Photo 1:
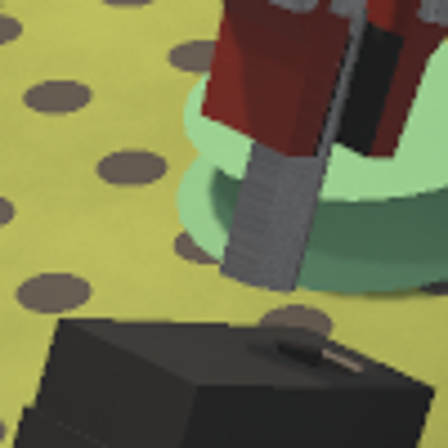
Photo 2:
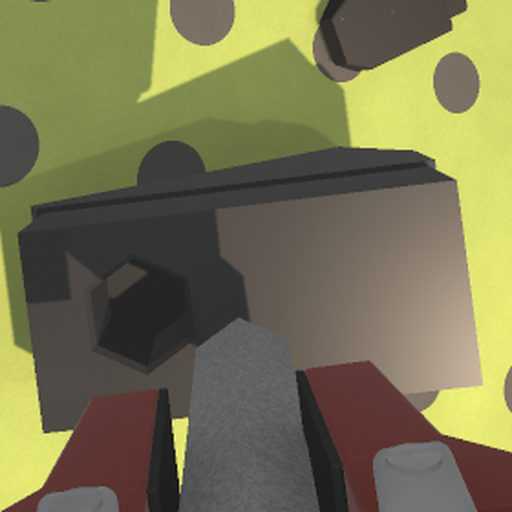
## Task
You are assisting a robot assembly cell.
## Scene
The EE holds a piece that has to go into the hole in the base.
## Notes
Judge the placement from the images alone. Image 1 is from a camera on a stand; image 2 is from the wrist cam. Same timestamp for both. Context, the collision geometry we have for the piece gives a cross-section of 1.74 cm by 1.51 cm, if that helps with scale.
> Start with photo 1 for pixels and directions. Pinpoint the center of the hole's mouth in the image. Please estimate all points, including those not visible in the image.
[316, 357]
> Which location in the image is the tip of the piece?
[257, 281]
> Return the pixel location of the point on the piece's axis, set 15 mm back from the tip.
[275, 210]
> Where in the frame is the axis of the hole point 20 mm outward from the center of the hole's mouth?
[344, 267]
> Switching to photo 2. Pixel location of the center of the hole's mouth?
[139, 314]
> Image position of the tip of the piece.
[244, 369]
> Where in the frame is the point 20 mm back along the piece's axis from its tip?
[247, 431]
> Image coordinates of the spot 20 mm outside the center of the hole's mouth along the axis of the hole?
[123, 354]
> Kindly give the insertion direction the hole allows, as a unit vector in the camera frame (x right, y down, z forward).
[0.04, -0.01, 1.00]
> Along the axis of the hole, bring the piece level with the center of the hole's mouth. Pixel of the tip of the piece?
[243, 339]
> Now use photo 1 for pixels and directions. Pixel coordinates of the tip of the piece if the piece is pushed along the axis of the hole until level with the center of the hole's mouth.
[238, 344]
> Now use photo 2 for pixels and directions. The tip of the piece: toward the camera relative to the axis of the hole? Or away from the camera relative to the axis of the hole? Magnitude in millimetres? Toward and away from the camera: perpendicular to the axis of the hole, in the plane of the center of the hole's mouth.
1.2 mm away
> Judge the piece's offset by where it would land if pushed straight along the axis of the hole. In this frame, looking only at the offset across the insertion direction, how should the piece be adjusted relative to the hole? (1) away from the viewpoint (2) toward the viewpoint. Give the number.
2
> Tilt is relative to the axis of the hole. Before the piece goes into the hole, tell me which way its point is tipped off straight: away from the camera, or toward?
Toward
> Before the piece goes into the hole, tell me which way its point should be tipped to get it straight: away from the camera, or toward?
Away
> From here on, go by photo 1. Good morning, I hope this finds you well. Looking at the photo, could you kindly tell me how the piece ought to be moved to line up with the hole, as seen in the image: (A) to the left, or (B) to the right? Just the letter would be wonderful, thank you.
B
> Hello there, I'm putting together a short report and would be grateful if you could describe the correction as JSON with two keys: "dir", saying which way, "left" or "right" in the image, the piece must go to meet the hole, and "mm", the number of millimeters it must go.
{"dir": "right", "mm": 16.2}
